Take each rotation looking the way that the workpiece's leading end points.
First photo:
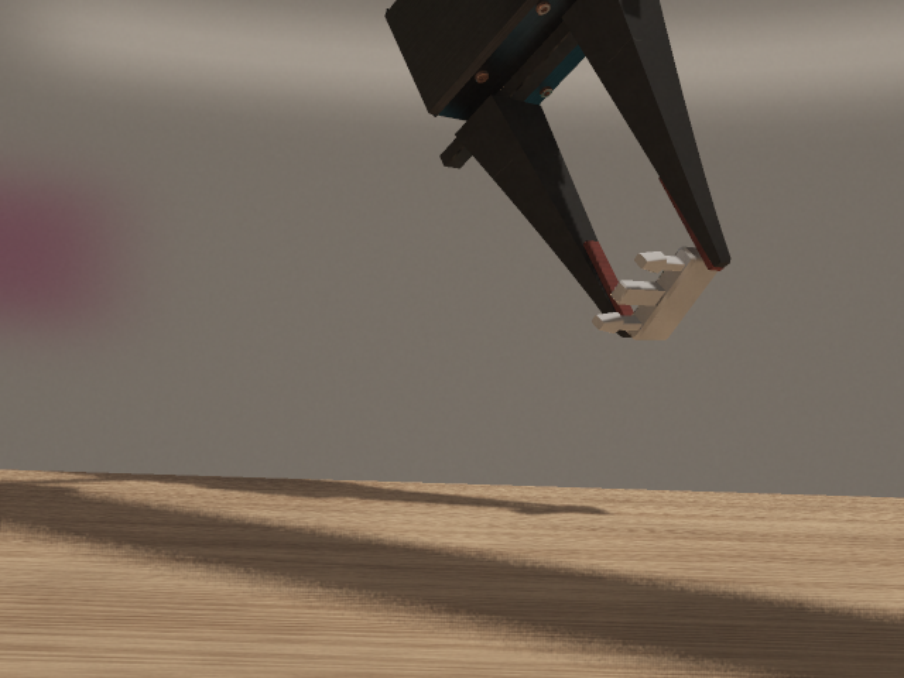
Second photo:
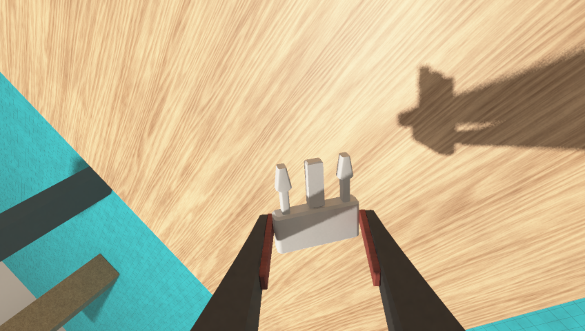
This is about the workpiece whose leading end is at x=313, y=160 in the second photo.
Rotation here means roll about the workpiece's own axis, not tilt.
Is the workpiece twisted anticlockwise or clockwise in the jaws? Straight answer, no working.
Clockwise
